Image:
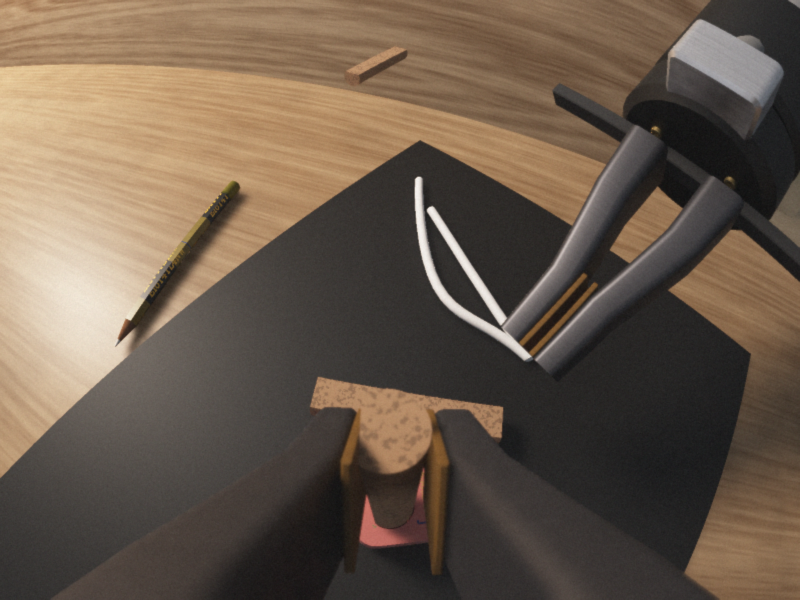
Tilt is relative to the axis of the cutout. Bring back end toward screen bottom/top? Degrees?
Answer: Toward screen bottom, 2.1°
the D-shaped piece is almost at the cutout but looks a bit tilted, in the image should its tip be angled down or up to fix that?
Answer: its tip should be angled up.
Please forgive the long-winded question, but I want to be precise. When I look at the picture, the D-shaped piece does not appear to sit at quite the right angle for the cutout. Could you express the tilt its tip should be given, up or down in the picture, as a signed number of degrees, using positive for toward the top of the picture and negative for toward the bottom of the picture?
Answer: +2.1°
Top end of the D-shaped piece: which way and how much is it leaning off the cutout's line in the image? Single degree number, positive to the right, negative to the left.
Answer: -3.4°
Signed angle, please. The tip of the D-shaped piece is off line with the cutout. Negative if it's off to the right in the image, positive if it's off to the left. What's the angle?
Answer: -3.4°
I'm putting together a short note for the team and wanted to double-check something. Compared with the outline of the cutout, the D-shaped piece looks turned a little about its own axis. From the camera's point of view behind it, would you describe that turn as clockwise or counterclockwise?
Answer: Clockwise
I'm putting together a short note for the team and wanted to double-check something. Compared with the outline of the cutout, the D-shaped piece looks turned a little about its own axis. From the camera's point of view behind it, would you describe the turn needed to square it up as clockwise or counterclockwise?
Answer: Counterclockwise
